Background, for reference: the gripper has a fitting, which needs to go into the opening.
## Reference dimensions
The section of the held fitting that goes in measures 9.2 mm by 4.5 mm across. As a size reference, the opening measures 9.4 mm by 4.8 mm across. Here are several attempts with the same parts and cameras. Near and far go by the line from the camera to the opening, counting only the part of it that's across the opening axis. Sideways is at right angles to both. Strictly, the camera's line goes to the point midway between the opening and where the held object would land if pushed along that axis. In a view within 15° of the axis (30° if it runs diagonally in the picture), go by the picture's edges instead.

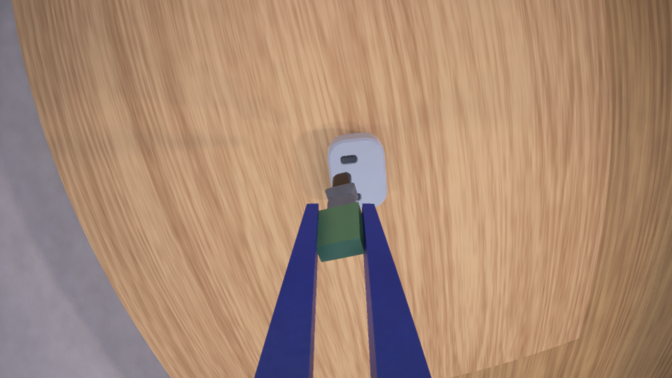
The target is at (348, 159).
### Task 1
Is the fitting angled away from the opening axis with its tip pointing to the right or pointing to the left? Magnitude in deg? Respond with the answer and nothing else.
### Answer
Right, 3°
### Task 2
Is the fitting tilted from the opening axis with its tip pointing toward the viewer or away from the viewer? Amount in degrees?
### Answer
Toward, 8°
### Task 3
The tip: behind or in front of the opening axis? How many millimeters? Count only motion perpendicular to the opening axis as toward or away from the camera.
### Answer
Behind, 0.1 mm
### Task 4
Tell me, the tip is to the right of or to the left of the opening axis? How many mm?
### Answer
Left, 4.2 mm
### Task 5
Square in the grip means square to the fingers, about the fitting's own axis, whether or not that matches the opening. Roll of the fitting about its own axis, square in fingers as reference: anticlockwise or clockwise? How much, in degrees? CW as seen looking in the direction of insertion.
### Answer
Anticlockwise, 16°
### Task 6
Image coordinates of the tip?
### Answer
(342, 175)

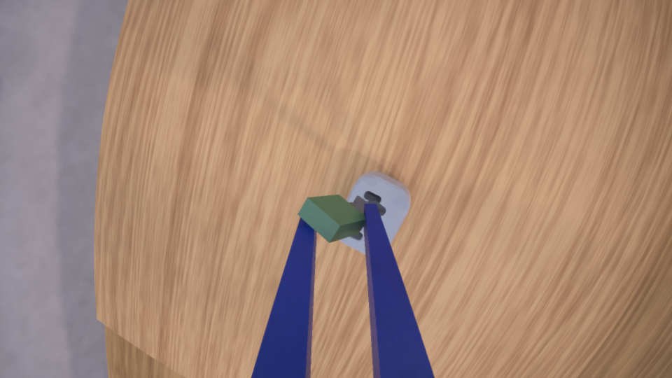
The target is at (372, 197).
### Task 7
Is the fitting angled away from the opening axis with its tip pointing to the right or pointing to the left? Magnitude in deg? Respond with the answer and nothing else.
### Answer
Right, 20°
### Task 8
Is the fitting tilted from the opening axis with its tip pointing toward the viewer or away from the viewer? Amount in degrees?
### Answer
Away, 3°
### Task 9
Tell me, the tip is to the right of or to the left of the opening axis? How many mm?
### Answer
Right, 5.5 mm
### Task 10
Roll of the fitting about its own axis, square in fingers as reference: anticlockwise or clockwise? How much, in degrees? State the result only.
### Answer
Clockwise, 34°
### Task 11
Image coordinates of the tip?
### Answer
(379, 207)

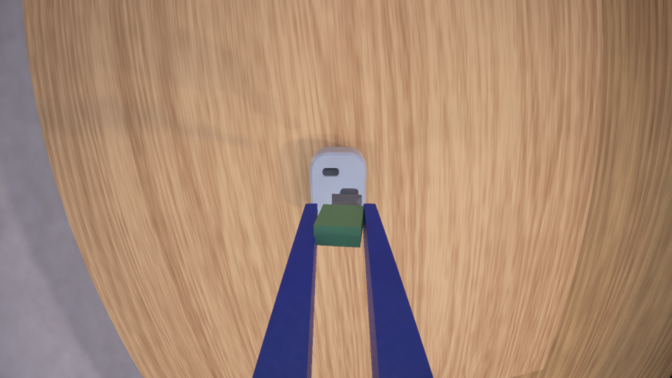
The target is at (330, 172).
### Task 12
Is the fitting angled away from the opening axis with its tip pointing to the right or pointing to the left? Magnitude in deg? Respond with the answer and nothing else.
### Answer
Right, 7°
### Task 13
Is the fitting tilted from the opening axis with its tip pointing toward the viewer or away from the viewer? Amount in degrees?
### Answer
Away, 5°
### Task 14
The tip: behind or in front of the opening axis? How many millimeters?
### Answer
Behind, 1.9 mm
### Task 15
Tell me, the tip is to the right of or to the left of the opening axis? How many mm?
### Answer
Right, 9.9 mm
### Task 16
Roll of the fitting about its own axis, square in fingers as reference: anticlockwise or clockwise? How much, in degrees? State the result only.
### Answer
0°
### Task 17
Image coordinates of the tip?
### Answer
(349, 191)

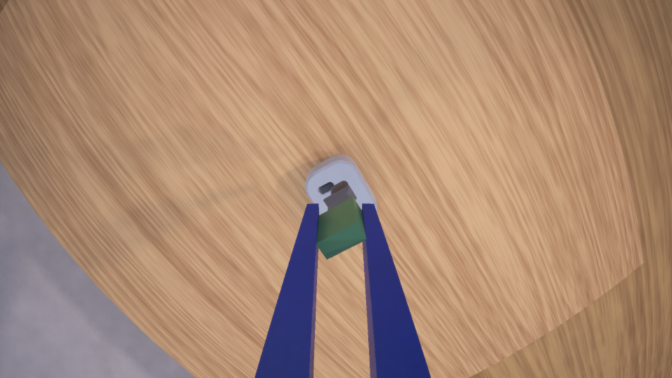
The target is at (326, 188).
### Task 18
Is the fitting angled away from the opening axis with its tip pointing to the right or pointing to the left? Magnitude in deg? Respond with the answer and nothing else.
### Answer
0°
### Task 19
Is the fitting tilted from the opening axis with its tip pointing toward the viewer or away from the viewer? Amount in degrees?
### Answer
0°
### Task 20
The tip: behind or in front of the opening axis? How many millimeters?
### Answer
In front, 9.8 mm
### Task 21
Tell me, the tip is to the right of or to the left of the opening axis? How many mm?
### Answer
Right, 7.1 mm
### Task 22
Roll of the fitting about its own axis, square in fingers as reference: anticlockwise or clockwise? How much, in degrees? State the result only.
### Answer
Anticlockwise, 31°
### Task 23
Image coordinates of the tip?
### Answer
(339, 185)

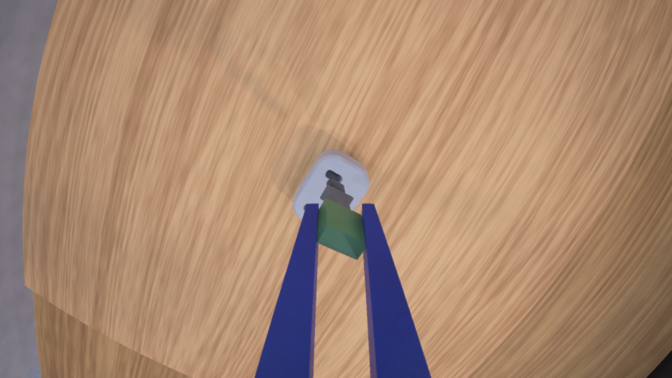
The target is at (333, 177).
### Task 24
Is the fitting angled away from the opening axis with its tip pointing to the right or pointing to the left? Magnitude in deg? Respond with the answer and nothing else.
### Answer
Left, 3°
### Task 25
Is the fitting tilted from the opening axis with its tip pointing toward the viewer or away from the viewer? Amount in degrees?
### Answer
Toward, 2°
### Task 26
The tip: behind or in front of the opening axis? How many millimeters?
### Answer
In front, 1.2 mm
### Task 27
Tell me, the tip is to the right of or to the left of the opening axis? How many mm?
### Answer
Right, 0.7 mm
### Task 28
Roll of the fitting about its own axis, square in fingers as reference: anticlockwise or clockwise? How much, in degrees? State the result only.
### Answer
Clockwise, 29°
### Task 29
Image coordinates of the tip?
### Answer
(335, 183)
